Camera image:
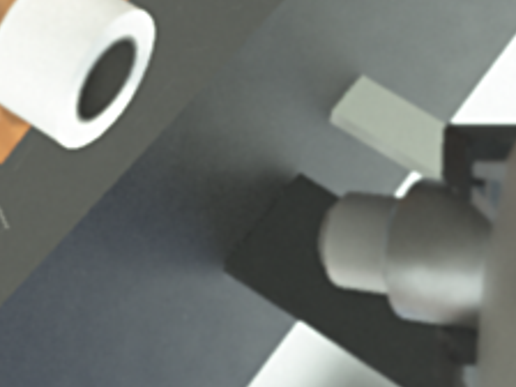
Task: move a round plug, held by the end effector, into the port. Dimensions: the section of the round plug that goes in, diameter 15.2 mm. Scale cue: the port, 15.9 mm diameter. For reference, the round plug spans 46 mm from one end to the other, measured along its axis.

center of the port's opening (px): [106, 80]
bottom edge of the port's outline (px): [82, 120]
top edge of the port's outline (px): [131, 40]
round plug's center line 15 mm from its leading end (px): [422, 248]
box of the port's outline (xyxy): [77, 39, 135, 120]
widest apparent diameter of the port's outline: 93 px
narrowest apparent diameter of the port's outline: 37 px
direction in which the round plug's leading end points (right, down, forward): [-0.84, -0.12, 0.53]
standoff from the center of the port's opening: 47.7 mm
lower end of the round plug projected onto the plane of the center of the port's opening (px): [99, 87]
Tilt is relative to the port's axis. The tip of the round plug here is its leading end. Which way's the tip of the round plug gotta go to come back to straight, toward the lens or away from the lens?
Toward
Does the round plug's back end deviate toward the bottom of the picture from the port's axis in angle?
no
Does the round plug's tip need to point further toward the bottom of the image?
No
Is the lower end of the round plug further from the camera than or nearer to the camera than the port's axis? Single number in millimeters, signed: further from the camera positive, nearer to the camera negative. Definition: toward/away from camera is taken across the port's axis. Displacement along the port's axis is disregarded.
-1.1
